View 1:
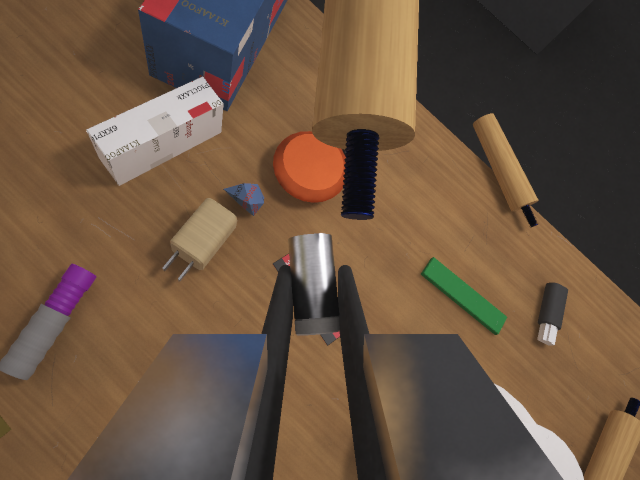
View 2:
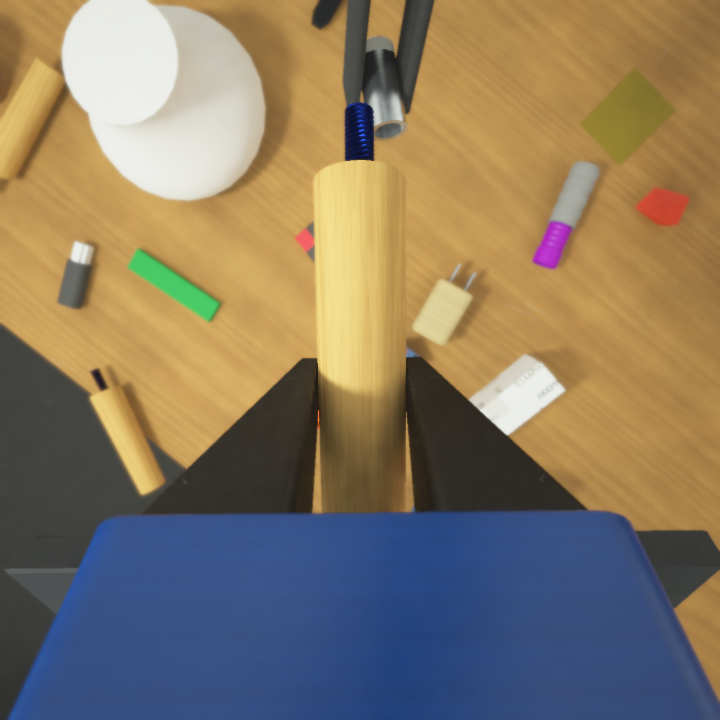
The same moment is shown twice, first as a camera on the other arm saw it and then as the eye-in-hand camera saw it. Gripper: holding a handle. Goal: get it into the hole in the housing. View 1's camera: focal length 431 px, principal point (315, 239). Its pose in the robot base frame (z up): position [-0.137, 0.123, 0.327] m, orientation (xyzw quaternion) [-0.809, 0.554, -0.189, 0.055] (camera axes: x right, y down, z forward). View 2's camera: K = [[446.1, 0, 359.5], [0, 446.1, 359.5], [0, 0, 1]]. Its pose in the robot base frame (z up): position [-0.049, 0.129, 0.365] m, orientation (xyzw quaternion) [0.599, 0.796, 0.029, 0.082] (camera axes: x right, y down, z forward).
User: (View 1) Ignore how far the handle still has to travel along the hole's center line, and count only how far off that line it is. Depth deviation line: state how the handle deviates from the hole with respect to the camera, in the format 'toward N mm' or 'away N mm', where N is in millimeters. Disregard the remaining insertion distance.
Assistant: toward 14.0 mm
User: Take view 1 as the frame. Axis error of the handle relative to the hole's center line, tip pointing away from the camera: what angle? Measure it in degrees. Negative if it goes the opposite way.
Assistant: 2
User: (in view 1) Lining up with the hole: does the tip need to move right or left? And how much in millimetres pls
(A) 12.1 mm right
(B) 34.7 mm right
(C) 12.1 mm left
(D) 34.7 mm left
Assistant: C
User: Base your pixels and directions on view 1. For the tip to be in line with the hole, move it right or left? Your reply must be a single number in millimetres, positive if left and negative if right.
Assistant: 12.1
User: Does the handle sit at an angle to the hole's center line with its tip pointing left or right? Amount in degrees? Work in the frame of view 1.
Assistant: 10 degrees left
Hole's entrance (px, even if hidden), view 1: (309, 237)
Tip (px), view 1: (357, 217)
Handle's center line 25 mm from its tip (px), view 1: (364, 113)
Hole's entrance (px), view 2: (388, 130)
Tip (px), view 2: (358, 110)
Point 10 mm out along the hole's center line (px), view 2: (393, 163)
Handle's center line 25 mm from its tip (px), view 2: (360, 203)
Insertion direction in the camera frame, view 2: [-0.17, -0.99, 0.00]
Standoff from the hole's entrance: 1.5 mm
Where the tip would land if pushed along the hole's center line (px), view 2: (358, 105)
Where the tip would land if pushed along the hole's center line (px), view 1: (357, 223)
